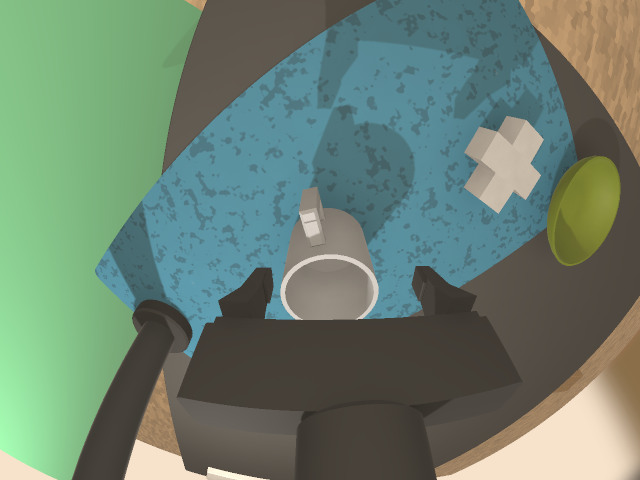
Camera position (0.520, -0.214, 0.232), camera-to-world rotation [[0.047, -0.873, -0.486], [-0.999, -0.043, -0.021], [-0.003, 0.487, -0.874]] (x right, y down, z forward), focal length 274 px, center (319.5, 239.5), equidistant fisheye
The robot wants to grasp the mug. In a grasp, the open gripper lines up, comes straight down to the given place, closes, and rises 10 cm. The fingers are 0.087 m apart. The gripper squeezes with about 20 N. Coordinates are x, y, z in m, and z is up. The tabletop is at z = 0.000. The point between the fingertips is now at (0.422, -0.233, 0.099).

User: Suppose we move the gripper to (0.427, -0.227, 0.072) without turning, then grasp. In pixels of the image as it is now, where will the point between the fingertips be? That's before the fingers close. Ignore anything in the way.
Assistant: (333, 245)

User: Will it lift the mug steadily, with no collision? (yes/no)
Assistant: no

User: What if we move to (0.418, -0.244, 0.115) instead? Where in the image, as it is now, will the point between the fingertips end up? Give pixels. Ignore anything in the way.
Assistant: (364, 298)

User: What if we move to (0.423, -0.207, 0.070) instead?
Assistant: (303, 248)

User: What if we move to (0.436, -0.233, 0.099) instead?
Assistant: (346, 257)

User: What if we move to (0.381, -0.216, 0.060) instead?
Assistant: (315, 287)
